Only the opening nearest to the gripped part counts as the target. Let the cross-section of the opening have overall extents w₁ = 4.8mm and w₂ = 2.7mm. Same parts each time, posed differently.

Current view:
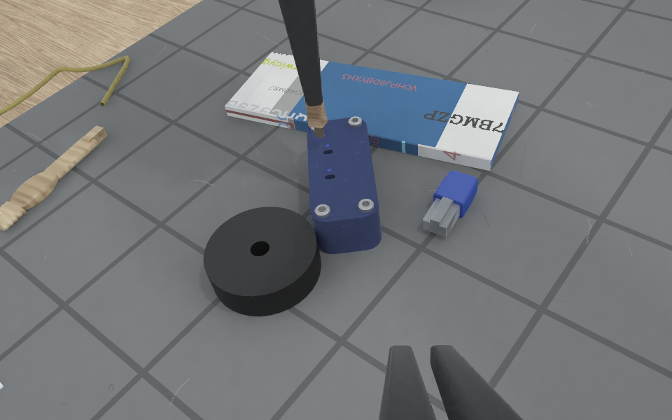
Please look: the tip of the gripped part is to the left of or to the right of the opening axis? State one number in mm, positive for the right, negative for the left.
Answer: -2.4
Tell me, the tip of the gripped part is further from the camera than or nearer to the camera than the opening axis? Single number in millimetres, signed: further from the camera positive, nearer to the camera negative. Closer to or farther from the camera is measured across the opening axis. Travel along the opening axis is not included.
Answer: 2.6
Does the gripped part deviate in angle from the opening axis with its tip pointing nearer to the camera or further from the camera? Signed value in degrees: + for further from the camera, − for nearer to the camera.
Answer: -6
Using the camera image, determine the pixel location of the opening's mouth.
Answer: (328, 152)

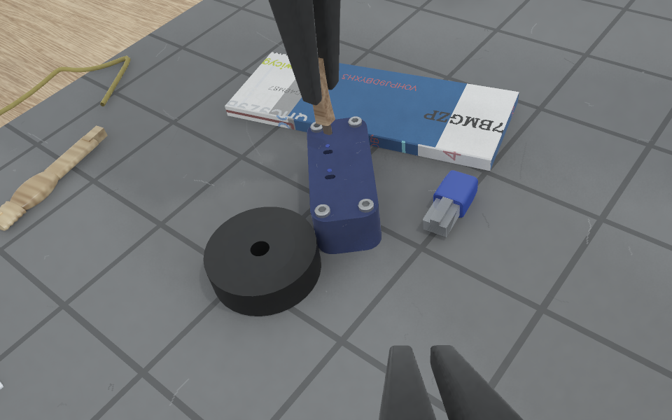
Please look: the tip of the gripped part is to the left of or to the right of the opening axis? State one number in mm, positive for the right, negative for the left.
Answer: 1.5
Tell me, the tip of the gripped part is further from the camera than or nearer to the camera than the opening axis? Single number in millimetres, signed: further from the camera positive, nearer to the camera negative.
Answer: 2.8
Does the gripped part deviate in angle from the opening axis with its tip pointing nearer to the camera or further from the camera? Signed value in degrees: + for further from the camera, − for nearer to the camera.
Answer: -4
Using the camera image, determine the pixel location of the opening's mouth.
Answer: (328, 152)

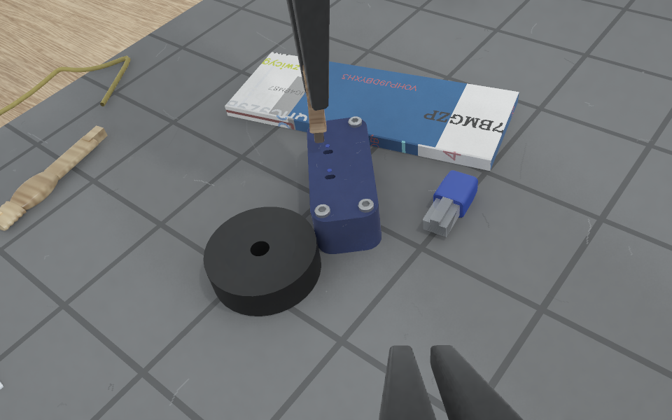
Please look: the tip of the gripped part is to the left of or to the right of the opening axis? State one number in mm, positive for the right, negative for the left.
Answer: -3.1
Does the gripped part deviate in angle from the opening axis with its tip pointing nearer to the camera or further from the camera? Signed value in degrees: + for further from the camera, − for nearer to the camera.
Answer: -6
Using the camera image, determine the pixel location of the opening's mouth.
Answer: (328, 152)

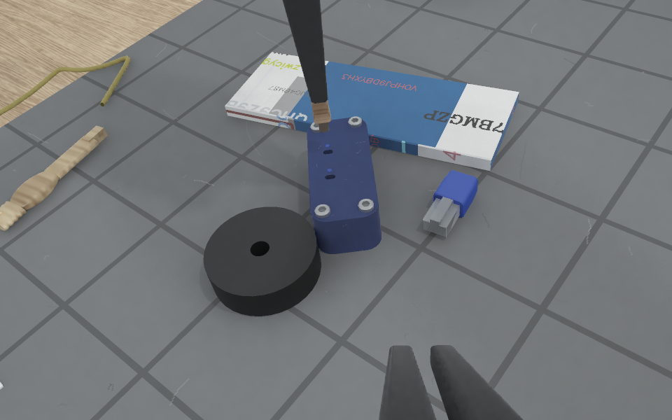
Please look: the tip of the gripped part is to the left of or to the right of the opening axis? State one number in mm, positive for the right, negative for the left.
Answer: 0.0
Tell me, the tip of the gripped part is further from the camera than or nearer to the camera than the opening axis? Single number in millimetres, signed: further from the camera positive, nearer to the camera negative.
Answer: 0.0
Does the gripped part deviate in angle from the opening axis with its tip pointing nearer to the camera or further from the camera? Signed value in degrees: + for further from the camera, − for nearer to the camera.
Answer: 0
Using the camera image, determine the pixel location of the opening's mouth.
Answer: (328, 152)
